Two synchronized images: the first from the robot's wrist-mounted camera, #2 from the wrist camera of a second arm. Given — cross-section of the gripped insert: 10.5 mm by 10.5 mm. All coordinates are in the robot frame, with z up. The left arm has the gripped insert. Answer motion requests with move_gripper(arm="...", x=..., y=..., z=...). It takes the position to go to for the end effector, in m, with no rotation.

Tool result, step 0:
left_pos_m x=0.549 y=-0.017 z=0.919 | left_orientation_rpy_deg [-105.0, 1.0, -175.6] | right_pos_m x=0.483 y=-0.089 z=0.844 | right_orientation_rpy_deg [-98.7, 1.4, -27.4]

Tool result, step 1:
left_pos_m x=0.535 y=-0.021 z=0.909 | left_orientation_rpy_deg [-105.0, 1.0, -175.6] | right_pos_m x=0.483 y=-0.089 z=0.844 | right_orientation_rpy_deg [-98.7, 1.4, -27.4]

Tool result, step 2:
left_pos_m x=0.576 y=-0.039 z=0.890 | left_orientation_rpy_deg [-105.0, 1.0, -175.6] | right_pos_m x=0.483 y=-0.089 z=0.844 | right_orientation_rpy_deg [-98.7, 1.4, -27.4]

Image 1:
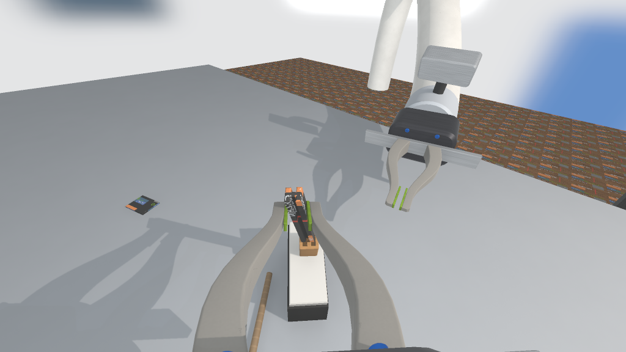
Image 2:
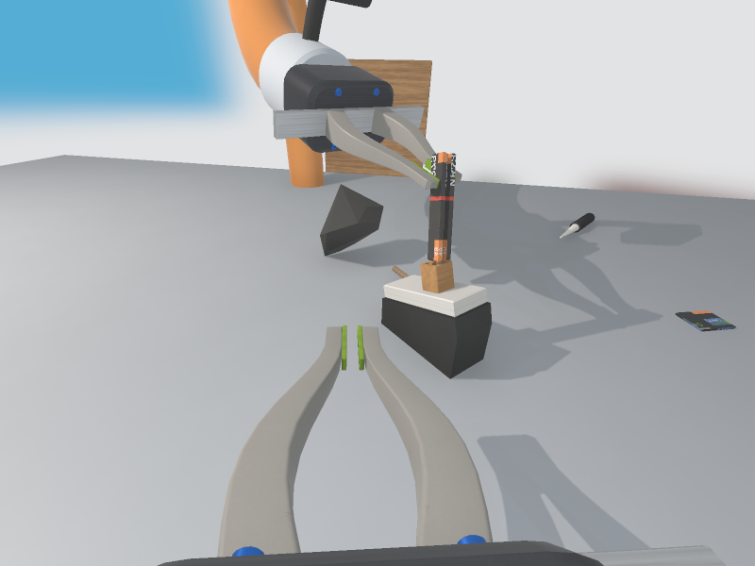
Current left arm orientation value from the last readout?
[-105.0, 1.0, -175.6]
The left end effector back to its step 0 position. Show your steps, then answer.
Now at x=0.576 y=-0.039 z=0.890
Move by x=-0.027 y=0.022 z=0.029
x: 0.576 - 0.027 = 0.549
y: -0.039 + 0.022 = -0.017
z: 0.890 + 0.029 = 0.919
Final answer: move_gripper(arm="left", x=0.549, y=-0.017, z=0.919)
